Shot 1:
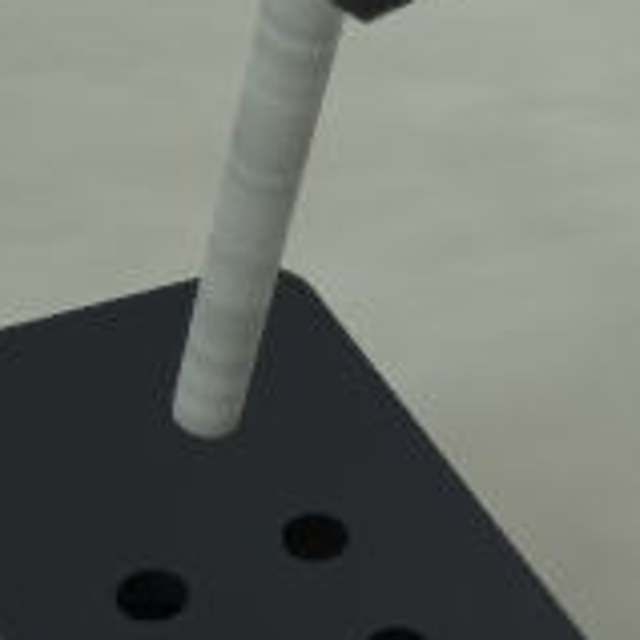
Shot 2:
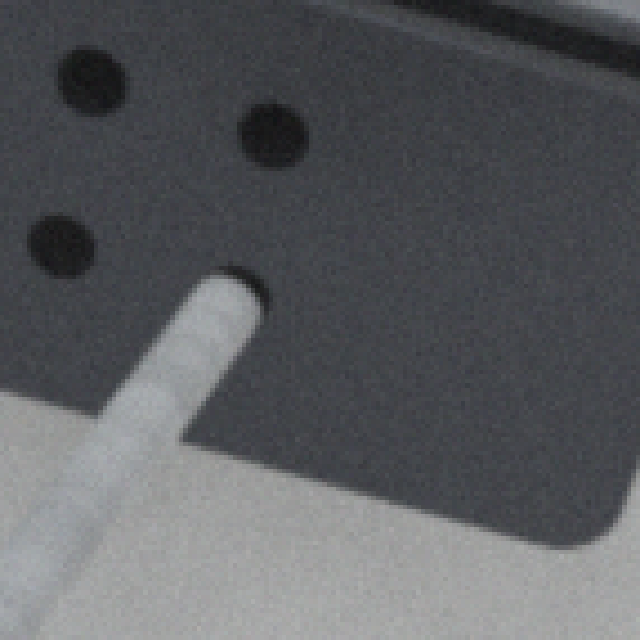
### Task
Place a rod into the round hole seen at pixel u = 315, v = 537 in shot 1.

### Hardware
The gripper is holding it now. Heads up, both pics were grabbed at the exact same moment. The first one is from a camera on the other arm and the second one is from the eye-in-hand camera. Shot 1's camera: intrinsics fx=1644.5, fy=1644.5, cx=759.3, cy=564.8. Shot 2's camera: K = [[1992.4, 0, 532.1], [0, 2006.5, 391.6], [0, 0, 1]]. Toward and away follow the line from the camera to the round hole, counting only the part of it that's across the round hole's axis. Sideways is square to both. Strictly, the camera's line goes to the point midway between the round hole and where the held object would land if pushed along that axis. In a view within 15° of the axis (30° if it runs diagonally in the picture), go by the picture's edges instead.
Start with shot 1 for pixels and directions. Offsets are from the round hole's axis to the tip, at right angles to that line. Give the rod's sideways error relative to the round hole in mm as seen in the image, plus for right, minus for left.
-11.3 mm

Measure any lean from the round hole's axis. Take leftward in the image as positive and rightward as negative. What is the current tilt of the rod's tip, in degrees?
11°

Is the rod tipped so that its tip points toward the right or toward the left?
Its tip points toward the left.

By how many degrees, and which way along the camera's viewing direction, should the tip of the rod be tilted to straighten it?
4° toward the camera

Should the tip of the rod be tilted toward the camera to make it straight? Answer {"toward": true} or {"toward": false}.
{"toward": true}

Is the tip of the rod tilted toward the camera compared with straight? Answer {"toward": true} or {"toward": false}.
{"toward": false}

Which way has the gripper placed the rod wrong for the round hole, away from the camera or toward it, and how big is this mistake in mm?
Toward the camera, 3.0 mm.
